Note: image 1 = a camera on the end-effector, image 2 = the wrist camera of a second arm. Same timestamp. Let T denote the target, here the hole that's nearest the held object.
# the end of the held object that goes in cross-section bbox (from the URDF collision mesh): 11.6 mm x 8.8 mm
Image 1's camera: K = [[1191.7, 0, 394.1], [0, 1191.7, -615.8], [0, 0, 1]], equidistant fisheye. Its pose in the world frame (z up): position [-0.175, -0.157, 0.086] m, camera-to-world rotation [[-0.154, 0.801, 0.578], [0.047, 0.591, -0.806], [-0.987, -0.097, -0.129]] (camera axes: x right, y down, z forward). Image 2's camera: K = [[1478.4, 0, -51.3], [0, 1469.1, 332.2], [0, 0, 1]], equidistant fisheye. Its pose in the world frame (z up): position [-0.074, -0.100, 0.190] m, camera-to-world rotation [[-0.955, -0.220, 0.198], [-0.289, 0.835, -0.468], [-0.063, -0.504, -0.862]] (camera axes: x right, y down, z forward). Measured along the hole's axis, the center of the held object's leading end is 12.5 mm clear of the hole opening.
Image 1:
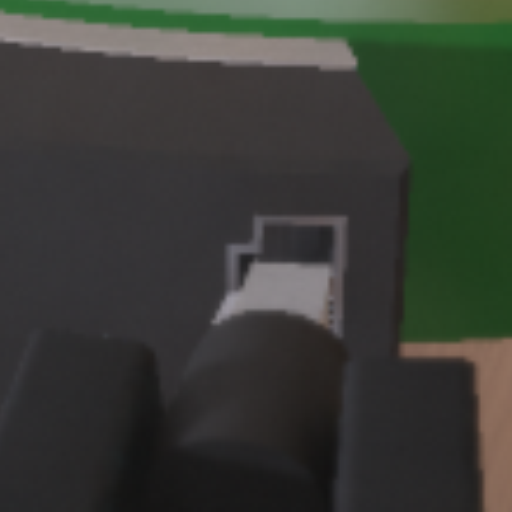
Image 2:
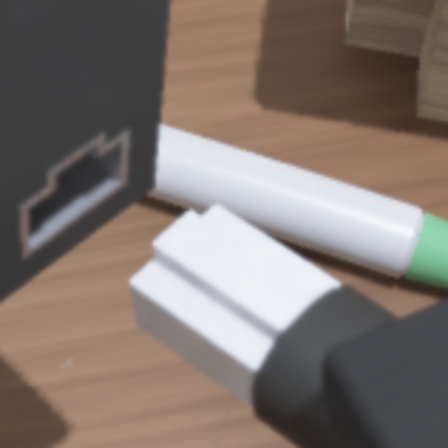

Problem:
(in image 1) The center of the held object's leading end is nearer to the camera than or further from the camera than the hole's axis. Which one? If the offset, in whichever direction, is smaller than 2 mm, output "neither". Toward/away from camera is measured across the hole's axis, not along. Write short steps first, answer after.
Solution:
Image 1: leading end at (292, 322), hole at (297, 278)
Image 2: leading end at (174, 263), hole at (75, 194)
Let g be the gap along the axis, d the offset away from image 1's camera, and s the offset to the right in image 1
s ≈ -1.2 mm
In image 1 it looks 3.9 mm out along the axis: 0.39 g + 0.92 d + 0.01 s = 3.9
In image 2 it looks 11.0 mm out along the axis: 0.91 g - 0.1 d + 0.41 s = 11.0
Solving: g = 12.5 mm, d = -1.1 mm
So: neither

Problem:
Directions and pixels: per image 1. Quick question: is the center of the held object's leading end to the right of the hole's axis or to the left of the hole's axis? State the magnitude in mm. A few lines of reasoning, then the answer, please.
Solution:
Leading end at (292, 322), hole at (297, 278)
Gap along the axis ≈ 12.5 mm
Pushed straight in, it lands at (282, 271)
Its miss has a component of 12.8 px to the left
Scale that way ≈ 10.62 px/mm
Offset = 12.8 / 10.62 = 1.2 mm
So: 1.2 mm left

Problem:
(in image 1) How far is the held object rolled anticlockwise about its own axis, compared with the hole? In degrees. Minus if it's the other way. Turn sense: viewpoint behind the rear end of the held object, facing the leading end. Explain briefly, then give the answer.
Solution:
Across its leading end, its midline runs from (240, 319) to (345, 324)
Matched to the hole, that would run from (240, 317) to (345, 325)
So it's rolled about 2° anticlockwise
So: 2

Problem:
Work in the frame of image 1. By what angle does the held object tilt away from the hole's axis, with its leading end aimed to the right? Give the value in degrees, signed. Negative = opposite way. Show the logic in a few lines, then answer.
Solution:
Leading end at (292, 322)
30 mm back along its center line: (248, 476)
If it were straight, that would be at (331, 499)
The difference has a component of 75.1 px to the left
At about 16.24 px/mm, that's 75.1 / 16.24 = 4.6 mm
Its rear end leans asin(4.6 / 30) = 9° that way, so its leading end points to the right
So: 9

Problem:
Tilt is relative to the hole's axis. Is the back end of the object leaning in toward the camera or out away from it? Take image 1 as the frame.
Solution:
toward

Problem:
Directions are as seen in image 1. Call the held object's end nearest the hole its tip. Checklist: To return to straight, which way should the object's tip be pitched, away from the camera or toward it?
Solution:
The tip should be pitched 5° toward the camera.

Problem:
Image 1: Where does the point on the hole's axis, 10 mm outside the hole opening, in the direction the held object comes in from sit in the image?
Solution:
(306, 319)

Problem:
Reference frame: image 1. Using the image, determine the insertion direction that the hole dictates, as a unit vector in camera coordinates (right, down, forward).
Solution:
[-0.15, 0.34, 0.93]

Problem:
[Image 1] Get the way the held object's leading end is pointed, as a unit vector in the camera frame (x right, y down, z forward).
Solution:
[0.01, 0.40, 0.92]

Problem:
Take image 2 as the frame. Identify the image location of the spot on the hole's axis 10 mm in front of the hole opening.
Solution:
(148, 260)

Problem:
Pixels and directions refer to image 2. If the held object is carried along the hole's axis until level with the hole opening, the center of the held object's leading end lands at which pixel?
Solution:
(82, 181)

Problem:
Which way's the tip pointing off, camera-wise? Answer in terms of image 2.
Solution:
Away from the camera.

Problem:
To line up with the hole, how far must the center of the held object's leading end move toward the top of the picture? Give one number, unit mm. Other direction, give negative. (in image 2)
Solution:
-1.4

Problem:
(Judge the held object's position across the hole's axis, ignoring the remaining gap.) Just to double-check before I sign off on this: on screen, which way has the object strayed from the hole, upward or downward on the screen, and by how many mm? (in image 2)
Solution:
Upward, 1.4 mm
